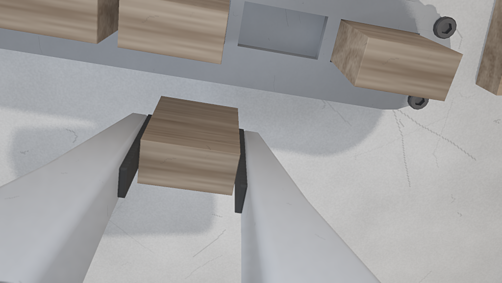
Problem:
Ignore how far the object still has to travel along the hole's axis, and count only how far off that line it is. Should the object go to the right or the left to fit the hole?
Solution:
It should go to the right.
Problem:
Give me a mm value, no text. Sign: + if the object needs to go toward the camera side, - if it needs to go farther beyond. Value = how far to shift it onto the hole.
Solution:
28
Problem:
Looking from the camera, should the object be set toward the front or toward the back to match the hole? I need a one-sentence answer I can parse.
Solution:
It should be set toward the front.
